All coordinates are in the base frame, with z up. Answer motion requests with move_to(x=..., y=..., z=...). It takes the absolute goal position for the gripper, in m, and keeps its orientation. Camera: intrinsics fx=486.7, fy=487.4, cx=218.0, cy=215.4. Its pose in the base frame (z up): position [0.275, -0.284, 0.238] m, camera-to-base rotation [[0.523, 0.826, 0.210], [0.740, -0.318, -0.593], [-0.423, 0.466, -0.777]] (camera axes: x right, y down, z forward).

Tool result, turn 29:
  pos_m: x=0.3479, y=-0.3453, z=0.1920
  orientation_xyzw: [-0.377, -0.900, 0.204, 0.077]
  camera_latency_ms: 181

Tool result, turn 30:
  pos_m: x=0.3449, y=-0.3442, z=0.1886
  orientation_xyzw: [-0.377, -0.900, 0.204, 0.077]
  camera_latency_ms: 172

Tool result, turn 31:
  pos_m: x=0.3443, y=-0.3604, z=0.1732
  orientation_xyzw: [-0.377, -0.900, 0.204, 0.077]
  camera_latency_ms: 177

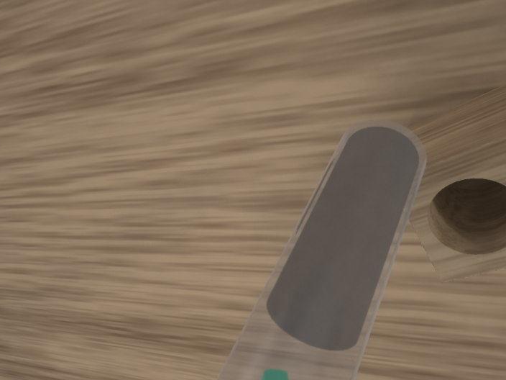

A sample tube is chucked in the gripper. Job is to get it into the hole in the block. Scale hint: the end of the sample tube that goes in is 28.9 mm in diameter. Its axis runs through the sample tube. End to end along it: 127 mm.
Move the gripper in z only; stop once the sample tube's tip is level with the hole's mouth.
move_to(x=0.3443, y=-0.3604, z=0.1595)
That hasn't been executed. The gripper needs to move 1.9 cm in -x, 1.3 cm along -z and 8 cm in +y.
move_to(x=0.3253, y=-0.2804, z=0.1602)
